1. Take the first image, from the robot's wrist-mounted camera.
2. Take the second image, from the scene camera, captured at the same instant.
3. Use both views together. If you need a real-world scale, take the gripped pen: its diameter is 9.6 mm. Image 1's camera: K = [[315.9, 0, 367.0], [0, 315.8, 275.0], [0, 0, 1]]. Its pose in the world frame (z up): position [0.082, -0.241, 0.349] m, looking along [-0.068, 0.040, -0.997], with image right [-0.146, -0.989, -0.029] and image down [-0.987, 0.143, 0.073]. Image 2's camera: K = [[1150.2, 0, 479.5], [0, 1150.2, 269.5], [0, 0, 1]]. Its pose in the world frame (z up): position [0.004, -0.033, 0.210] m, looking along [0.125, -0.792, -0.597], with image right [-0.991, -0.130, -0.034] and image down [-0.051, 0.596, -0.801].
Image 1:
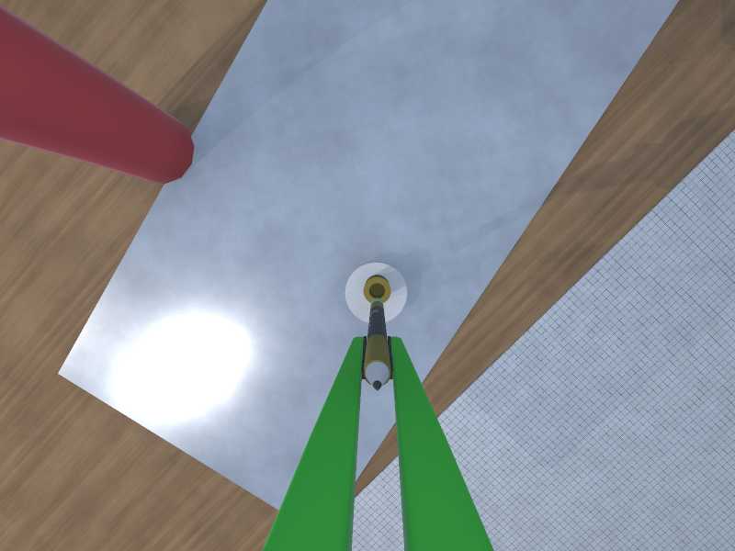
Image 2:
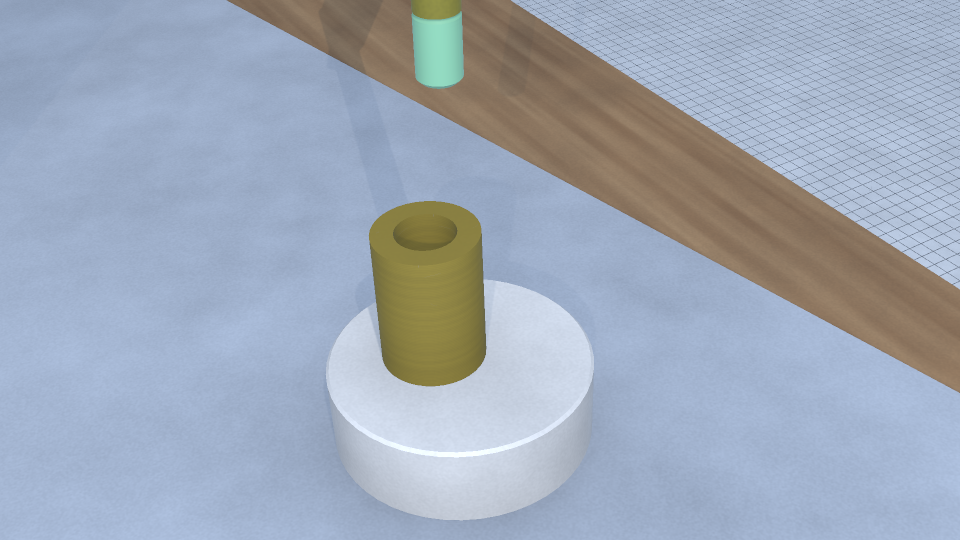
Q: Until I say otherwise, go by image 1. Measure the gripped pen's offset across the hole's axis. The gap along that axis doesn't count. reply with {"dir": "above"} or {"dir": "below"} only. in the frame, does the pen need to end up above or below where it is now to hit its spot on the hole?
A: {"dir": "above"}
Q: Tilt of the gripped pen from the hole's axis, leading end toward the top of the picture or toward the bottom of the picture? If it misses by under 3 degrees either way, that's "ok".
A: ok
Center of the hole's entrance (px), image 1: (377, 290)
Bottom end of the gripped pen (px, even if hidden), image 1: (377, 303)
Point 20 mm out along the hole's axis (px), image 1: (377, 293)
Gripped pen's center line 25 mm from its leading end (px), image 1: (377, 310)
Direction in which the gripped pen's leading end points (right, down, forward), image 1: [0.03, -0.08, 1.00]
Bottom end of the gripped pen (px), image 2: (439, 79)
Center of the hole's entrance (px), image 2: (425, 232)
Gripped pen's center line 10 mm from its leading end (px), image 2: (437, 33)
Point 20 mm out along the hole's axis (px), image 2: (419, 153)
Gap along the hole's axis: 37.8 mm
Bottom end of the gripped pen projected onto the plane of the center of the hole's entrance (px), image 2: (449, 235)
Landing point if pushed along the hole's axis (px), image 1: (377, 297)
